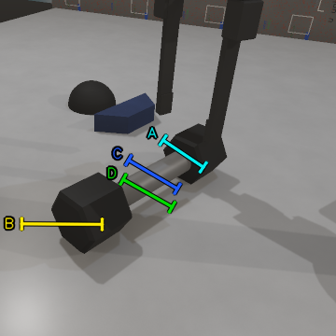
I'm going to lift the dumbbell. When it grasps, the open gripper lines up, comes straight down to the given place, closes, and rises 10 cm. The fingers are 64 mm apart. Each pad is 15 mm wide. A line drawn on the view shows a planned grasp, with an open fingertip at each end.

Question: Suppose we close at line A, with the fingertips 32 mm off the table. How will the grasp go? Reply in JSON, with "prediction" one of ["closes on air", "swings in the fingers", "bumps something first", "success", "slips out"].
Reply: {"prediction": "slips out"}
